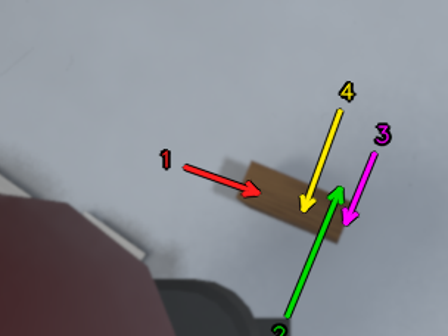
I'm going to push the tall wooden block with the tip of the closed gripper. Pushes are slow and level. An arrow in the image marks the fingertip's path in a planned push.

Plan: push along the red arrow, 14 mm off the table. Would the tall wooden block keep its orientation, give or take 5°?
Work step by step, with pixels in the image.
The push goes from [185, 167] to [257, 192].
In the image, it goes mostly right.
The center of mass is at [297, 205].
The push's line passes through the center of mass.
Pushing right, through the center of mass, slides it with almost no turn.
Answer: Yes.
